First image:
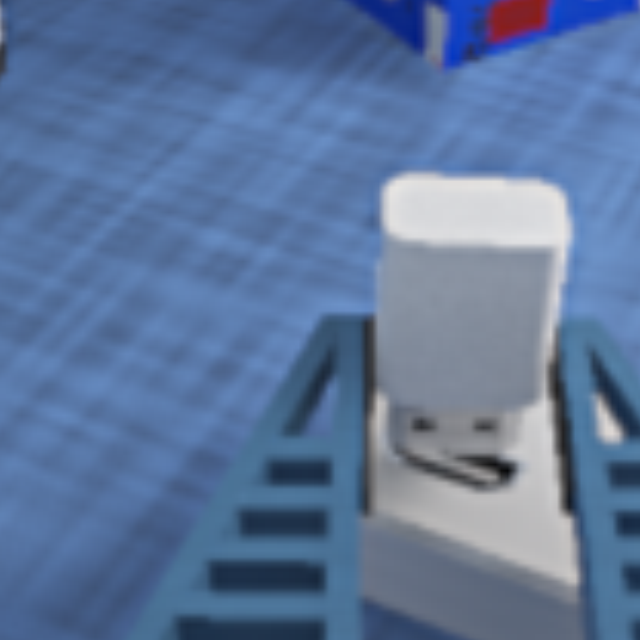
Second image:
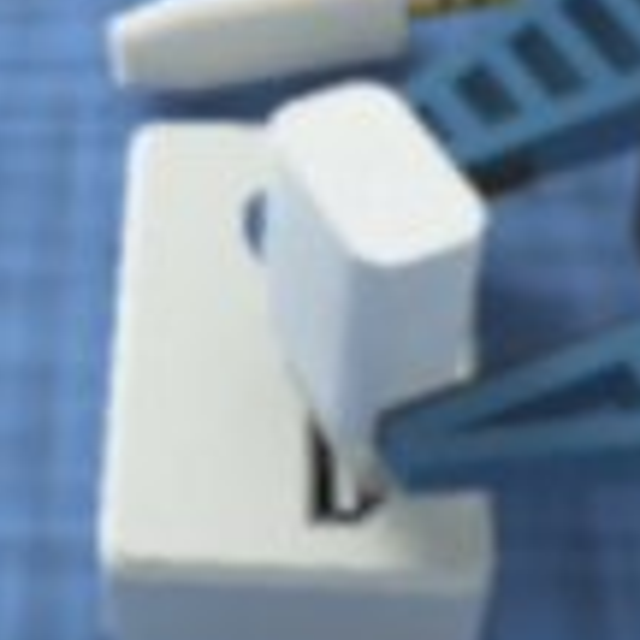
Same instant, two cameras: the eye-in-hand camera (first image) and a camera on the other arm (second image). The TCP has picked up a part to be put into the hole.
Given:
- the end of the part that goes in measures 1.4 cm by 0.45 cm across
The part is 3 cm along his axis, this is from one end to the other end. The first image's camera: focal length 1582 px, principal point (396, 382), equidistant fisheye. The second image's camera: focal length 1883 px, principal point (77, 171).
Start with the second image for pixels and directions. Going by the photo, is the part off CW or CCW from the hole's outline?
It's off 26.8° CCW.
